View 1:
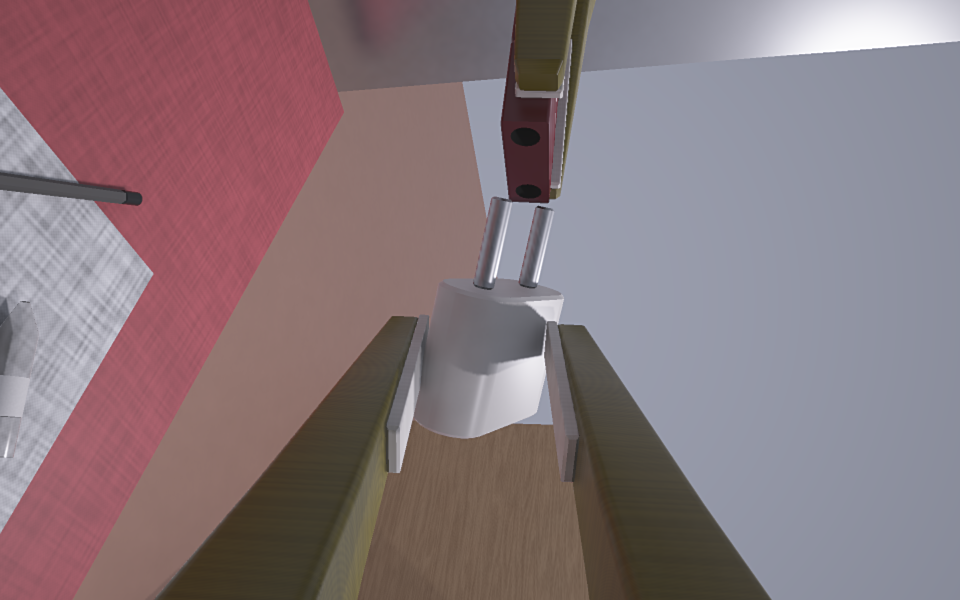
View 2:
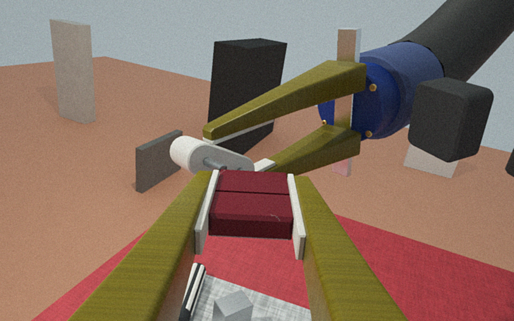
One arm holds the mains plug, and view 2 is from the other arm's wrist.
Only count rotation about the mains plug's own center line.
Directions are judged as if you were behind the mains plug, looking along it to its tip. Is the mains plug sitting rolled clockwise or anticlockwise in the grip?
Anticlockwise
